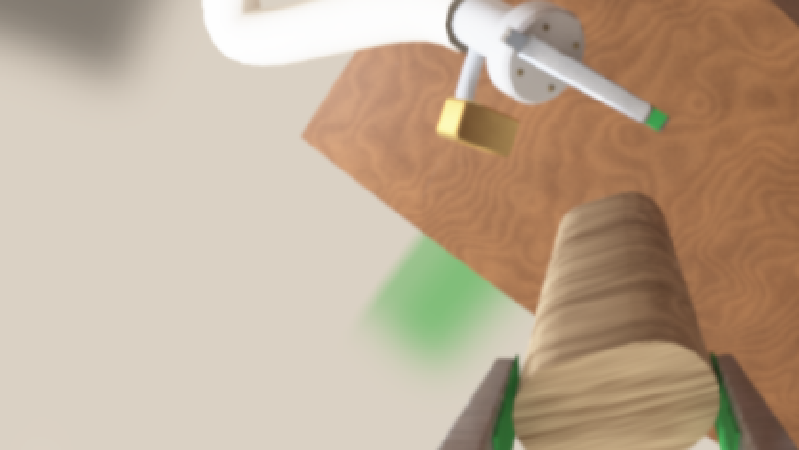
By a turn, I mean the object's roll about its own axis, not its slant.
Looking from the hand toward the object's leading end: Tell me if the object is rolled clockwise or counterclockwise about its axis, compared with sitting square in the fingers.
Counterclockwise

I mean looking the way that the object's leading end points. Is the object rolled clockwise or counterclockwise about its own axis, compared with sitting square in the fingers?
Counterclockwise
